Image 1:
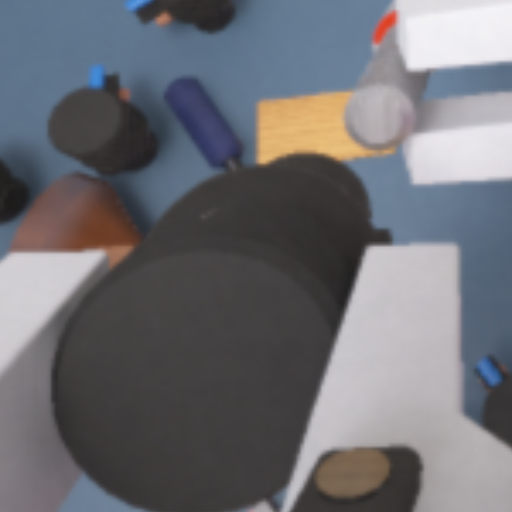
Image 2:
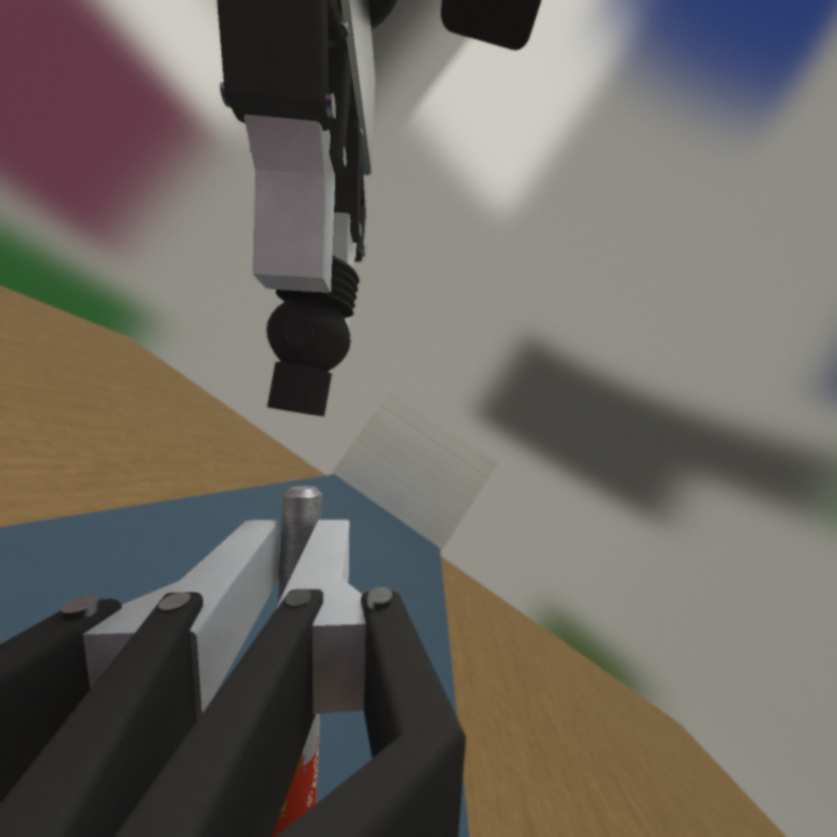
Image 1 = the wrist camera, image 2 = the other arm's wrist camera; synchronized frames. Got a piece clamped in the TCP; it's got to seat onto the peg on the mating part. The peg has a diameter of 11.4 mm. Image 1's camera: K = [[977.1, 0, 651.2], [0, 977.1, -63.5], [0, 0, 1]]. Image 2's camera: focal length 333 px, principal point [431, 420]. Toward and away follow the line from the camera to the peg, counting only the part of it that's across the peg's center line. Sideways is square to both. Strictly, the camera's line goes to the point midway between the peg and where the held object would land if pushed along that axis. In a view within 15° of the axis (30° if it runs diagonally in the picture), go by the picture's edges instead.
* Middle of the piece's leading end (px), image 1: [303, 216]
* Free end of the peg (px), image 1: [377, 122]
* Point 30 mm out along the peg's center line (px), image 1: [344, 199]
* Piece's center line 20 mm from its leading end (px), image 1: [272, 267]
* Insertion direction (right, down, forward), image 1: [-0.13, -0.15, 0.98]
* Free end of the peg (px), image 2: [303, 487]
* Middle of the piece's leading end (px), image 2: [296, 412]
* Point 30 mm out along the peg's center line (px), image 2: [307, 391]
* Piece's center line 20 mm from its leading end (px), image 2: [307, 353]
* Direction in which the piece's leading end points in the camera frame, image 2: [-0.17, 0.99, -0.03]
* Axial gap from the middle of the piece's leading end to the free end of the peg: 23.8 mm
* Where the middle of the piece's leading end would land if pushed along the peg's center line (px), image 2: [293, 484]
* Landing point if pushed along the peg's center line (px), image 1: [336, 152]
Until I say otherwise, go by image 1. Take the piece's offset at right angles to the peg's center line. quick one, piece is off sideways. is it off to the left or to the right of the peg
to the left
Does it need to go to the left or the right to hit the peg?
right
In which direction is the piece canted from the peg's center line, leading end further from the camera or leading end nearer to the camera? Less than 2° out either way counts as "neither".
Further
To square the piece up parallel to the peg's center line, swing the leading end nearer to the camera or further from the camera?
Nearer
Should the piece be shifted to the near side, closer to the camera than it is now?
Yes
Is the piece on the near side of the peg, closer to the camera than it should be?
No
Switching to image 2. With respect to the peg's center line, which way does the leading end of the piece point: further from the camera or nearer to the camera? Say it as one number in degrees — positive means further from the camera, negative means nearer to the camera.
+4
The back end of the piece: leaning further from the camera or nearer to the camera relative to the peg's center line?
Nearer
